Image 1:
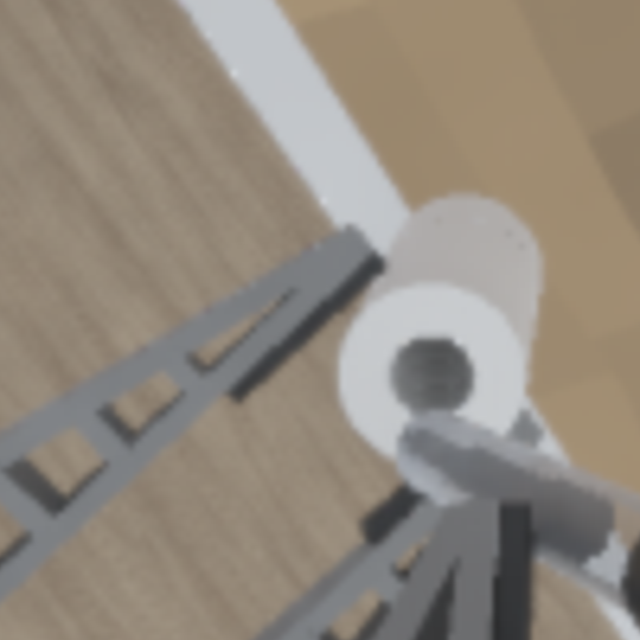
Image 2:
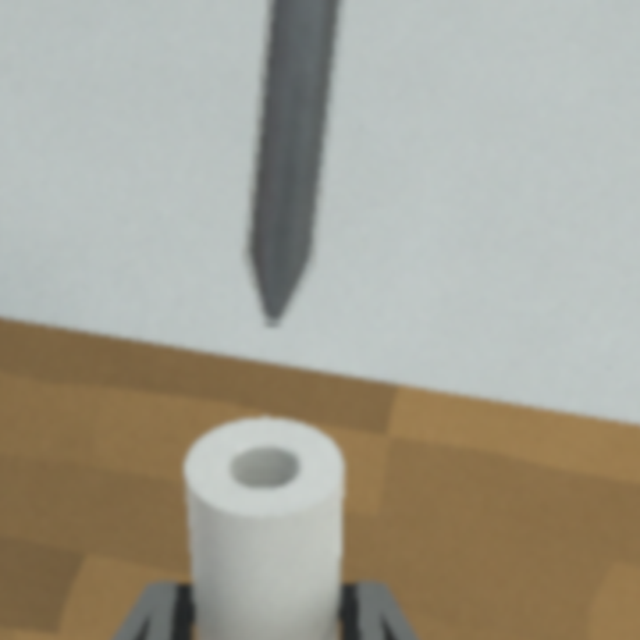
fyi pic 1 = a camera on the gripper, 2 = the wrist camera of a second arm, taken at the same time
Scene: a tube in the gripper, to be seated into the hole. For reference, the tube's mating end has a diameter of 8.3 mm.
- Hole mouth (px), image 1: (432, 376)
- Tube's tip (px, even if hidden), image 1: (419, 443)
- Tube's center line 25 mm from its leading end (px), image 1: (484, 476)
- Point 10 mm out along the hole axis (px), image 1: (425, 399)
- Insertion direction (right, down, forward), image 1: [-0.01, -0.28, 0.96]
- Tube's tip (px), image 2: (272, 325)
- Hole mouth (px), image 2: (264, 465)
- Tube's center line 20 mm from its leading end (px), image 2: (291, 147)
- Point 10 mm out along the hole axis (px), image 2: (262, 401)
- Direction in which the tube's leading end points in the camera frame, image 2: [-0.11, 0.90, 0.43]
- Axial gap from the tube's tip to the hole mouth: 21.5 mm
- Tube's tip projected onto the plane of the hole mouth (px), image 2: (274, 470)
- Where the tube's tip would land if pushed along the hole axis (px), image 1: (434, 392)

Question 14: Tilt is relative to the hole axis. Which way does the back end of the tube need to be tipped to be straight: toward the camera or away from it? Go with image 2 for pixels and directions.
The back end needs to be tipped toward the camera.

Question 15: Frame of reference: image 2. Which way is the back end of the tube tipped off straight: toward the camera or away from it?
The back end is tipped away from the camera.

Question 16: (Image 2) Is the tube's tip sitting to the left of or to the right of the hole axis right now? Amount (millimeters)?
1.3 mm right

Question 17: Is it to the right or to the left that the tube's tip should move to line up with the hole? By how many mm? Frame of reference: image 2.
1.3 mm left

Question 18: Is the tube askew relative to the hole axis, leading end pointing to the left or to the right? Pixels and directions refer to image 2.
Left

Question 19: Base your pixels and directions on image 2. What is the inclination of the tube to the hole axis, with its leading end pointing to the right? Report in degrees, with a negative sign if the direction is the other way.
-7
